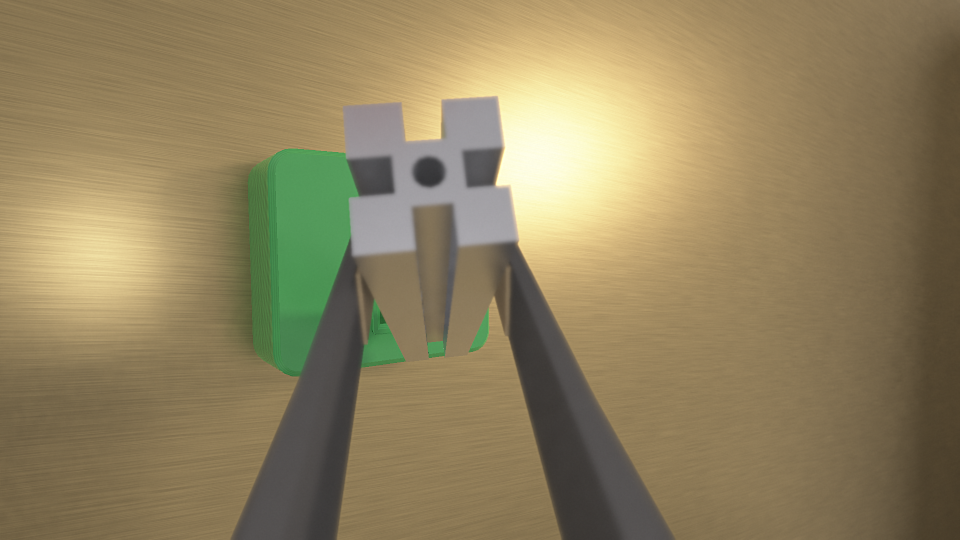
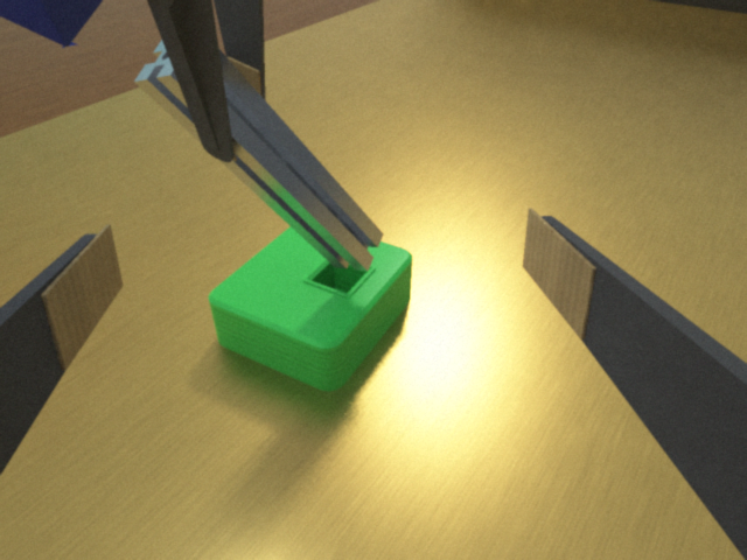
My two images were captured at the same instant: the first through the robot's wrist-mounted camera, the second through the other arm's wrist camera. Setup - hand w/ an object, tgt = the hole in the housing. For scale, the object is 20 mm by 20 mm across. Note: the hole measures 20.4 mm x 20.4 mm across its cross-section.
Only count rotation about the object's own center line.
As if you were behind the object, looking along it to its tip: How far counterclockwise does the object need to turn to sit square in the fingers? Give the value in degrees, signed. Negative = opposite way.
-2.9
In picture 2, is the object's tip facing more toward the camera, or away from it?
Away
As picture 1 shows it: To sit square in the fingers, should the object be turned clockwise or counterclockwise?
Clockwise
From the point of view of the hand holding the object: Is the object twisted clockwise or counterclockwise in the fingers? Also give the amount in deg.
Counterclockwise, 2.9°
